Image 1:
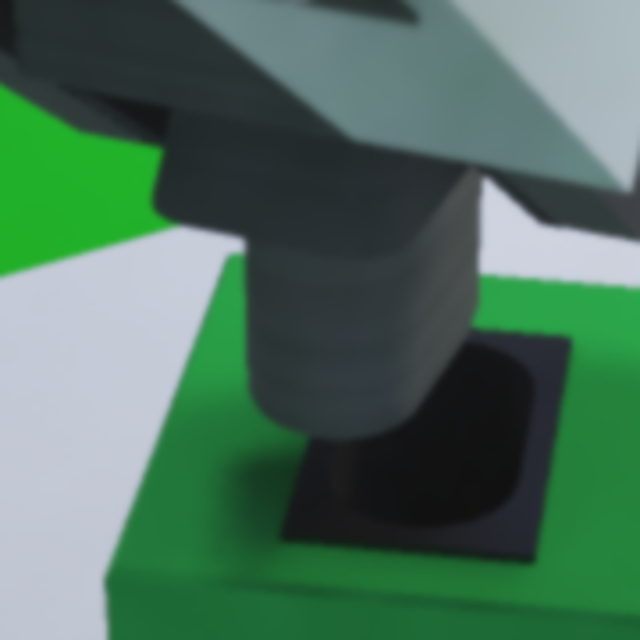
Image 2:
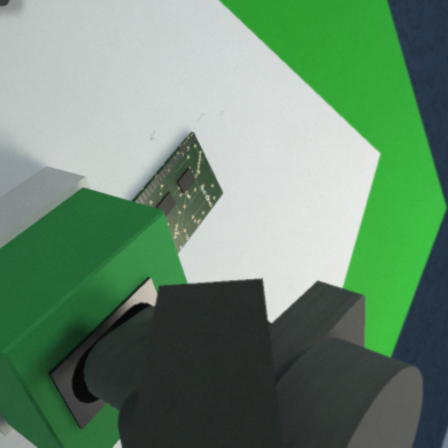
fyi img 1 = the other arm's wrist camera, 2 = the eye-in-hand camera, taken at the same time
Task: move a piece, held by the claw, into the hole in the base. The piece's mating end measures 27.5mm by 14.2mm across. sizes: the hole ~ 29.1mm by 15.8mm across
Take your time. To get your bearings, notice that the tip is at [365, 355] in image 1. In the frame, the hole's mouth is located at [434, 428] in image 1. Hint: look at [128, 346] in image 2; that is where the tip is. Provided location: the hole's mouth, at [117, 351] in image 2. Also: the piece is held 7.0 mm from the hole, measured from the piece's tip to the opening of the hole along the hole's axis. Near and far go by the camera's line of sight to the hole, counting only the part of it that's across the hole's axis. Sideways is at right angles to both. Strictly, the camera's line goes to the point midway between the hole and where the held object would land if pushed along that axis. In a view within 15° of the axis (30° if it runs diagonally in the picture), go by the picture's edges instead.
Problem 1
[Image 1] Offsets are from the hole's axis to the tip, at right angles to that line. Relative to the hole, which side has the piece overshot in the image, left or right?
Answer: Left

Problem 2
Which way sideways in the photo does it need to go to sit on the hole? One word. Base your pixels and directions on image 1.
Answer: right

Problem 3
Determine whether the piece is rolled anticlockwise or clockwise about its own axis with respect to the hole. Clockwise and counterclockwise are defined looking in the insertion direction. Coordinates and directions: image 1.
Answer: Clockwise

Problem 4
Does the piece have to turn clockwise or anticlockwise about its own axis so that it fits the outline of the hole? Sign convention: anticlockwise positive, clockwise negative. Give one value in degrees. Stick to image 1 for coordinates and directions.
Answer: 13

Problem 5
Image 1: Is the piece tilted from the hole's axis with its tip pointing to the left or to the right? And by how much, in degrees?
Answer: 0°
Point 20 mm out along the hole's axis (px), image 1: [439, 218]
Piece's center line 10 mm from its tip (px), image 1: [365, 248]
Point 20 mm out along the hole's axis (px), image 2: [175, 382]
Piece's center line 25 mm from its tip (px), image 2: [208, 388]
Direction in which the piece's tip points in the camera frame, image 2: [-0.78, -0.16, 0.61]
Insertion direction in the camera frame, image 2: [-0.78, -0.16, 0.61]
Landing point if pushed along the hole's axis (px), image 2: [108, 336]
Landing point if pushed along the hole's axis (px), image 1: [364, 426]
